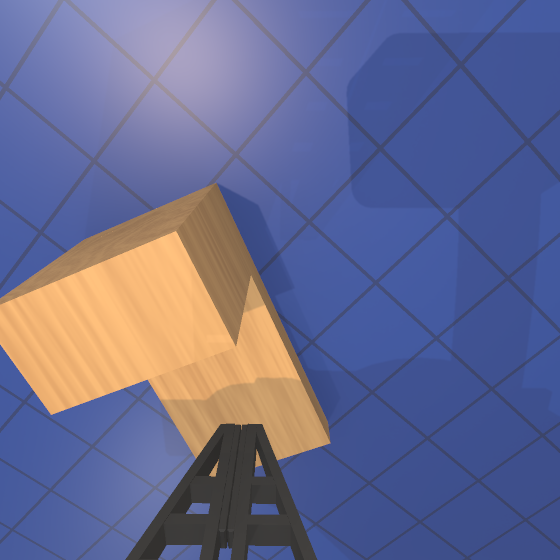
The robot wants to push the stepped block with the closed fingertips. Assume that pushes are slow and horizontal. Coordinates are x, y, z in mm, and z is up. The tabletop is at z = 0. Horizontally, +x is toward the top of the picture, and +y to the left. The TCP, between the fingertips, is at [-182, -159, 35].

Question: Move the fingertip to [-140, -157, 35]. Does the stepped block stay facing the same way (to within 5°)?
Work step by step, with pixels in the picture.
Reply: The push goes from [241, 431] to [224, 249].
In the picture, it goes mostly up.
The center of mass is at [179, 320]. Projected to the push's height, it's at [159, 362].
The push's line passes right of the center of mass.
Pushing up, right of the center of mass, turns it counterclockwise.
Answer: No.
